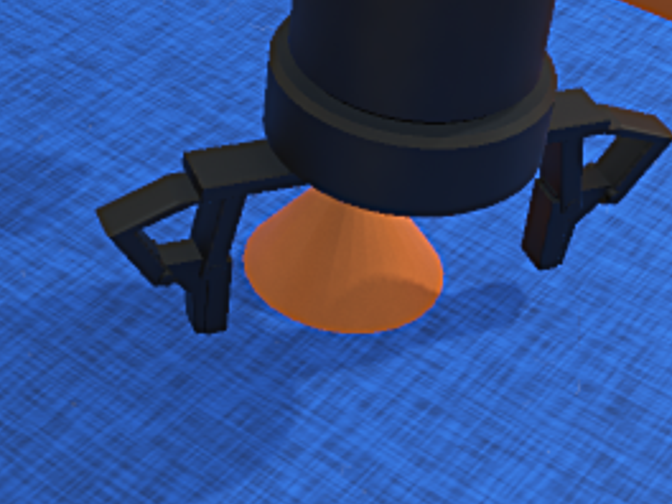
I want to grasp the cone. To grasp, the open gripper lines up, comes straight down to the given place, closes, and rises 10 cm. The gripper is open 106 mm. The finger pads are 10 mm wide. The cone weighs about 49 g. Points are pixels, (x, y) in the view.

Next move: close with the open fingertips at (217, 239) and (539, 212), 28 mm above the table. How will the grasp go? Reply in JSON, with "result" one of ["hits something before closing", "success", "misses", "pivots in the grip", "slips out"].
{"result": "slips out"}
